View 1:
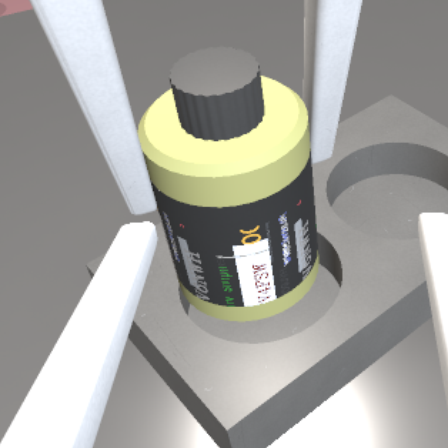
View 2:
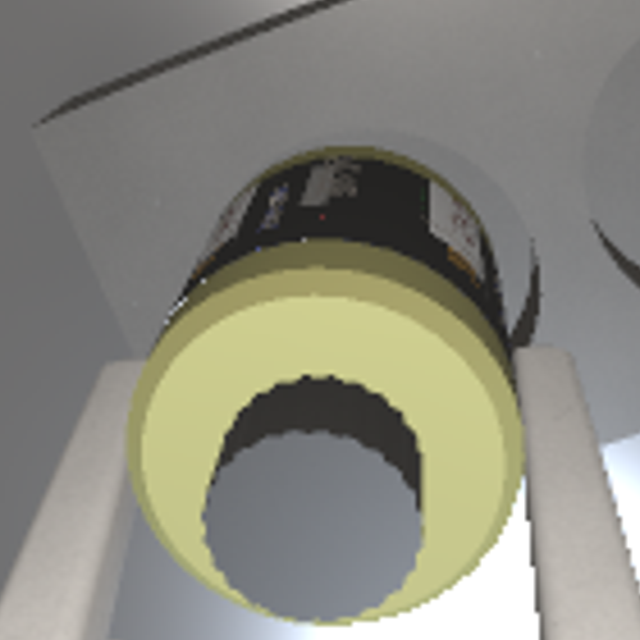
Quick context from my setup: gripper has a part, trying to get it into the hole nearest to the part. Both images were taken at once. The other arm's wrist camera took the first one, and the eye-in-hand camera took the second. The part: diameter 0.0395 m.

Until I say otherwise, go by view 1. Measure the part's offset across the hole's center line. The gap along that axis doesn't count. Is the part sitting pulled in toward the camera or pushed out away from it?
Pushed out away from the camera, 1.7 mm.
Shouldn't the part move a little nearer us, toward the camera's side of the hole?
Yes
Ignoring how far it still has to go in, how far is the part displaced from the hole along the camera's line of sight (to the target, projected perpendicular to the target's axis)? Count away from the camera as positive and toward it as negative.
+1.7 mm
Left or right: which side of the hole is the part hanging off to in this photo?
left
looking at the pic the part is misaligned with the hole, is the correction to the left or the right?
to the right
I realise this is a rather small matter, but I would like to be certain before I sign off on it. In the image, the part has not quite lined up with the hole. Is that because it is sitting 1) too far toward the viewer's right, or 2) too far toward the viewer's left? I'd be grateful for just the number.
2
